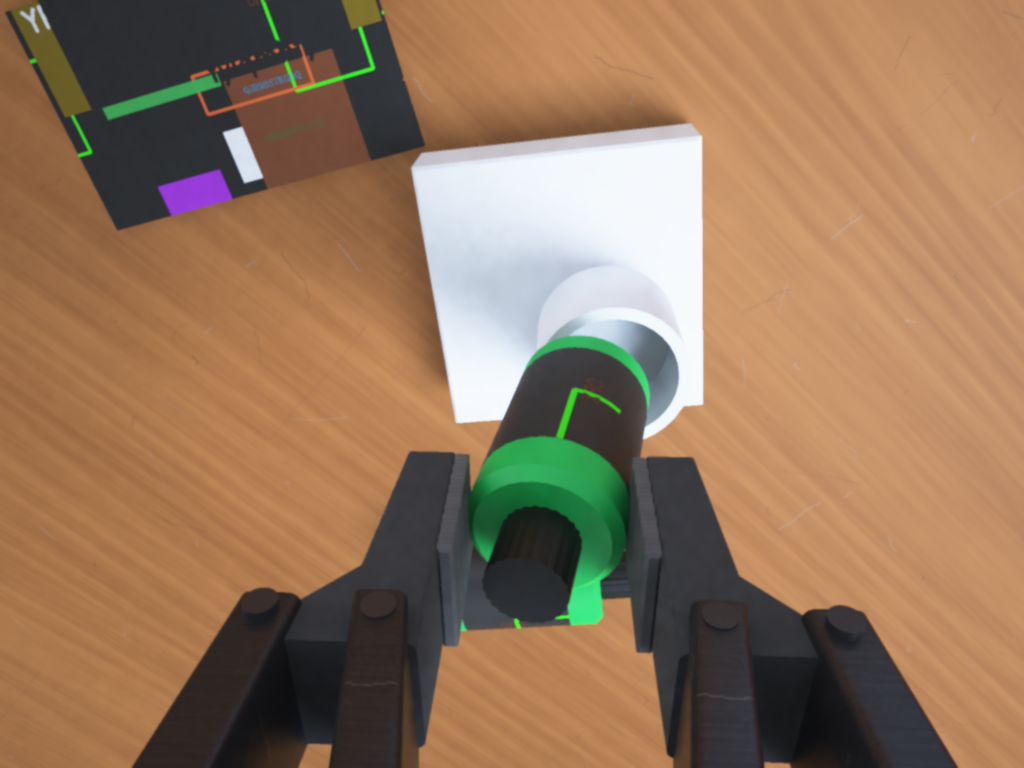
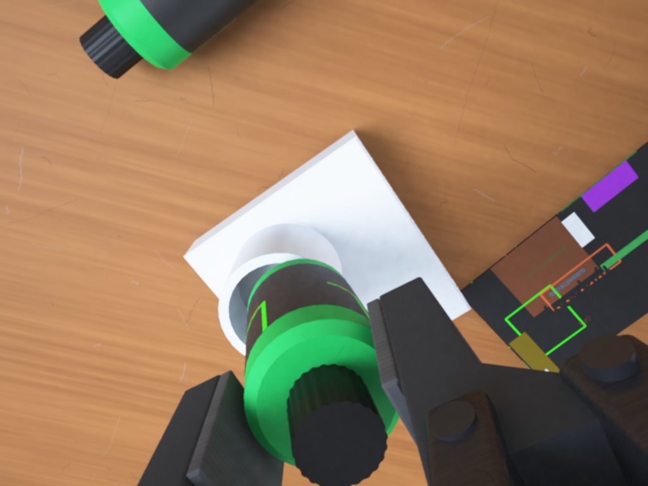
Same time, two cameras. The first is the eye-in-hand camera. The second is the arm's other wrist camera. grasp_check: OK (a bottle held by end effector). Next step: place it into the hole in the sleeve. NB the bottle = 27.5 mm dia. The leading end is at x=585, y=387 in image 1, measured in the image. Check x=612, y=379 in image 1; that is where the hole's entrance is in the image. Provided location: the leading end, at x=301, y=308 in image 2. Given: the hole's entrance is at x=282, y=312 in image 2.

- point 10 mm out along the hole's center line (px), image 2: x=279, y=331
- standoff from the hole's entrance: 3.6 mm
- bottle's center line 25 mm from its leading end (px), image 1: x=565, y=455

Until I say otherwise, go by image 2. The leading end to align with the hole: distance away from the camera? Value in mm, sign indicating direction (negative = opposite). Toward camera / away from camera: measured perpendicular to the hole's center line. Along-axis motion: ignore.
+3.7

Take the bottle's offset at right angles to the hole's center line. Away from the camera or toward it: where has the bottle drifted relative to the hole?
Toward it

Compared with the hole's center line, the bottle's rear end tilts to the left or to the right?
right

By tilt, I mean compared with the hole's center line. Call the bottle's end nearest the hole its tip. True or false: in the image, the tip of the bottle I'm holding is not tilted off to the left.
False
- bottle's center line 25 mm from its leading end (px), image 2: x=312, y=347
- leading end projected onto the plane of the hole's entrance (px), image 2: x=301, y=302

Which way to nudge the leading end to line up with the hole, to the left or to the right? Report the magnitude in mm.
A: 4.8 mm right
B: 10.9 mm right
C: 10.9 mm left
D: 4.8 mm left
D

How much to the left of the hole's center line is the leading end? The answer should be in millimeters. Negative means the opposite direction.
-4.8
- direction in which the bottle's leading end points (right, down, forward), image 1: [0.23, -0.51, 0.83]
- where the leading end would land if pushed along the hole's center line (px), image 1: x=585, y=379

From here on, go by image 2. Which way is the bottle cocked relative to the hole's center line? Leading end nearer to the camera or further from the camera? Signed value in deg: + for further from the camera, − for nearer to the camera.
+9

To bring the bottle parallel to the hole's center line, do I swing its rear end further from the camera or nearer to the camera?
further
